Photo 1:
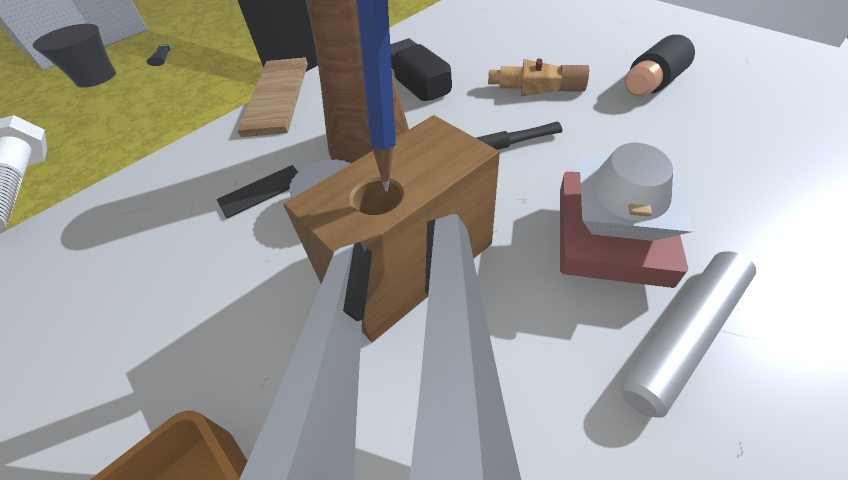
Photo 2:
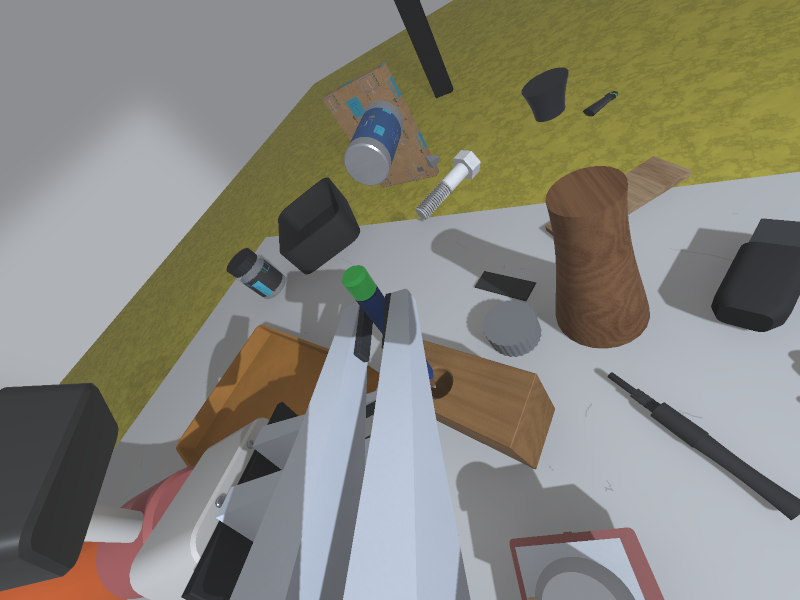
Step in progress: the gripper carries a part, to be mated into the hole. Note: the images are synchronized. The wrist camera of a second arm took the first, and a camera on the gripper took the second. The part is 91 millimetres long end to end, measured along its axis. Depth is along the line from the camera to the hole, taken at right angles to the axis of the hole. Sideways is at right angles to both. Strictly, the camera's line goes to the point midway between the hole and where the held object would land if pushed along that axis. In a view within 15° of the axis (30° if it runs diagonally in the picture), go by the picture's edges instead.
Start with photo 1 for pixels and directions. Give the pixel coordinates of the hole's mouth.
(376, 195)

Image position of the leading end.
(386, 190)

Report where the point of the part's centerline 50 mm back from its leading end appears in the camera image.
(372, 14)

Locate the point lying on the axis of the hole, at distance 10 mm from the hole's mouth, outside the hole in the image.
(371, 171)

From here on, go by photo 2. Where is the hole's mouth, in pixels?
(437, 382)

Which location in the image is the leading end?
(435, 387)

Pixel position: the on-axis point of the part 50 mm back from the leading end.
(400, 340)

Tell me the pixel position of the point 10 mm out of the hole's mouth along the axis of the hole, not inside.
(428, 374)

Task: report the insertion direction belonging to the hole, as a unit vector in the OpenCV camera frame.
[0.50, 0.54, 0.68]

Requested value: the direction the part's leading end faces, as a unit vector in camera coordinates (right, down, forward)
[0.35, 0.57, 0.75]

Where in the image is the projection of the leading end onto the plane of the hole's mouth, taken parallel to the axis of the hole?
(437, 389)

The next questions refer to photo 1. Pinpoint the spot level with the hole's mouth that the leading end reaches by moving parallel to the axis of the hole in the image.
(387, 197)

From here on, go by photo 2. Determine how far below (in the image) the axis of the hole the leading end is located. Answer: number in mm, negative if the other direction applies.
2.7

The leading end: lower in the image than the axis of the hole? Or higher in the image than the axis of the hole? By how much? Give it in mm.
lower, 2.7 mm

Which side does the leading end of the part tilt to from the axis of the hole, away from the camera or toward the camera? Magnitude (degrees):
away, 7 deg

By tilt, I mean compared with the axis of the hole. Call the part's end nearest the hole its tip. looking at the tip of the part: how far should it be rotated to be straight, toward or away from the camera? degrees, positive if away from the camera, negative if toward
-7°

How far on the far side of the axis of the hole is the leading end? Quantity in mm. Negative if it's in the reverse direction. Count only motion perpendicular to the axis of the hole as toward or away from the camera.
-2.8

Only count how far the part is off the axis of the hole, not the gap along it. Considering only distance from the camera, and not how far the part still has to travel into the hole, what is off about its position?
It is too close to the camera

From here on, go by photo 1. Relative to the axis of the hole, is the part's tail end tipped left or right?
right

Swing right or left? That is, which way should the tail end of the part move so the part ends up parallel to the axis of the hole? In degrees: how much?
left, 6 deg

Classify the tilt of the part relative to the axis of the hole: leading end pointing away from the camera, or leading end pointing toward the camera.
toward

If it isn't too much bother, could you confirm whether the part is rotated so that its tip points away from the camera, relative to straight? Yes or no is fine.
No
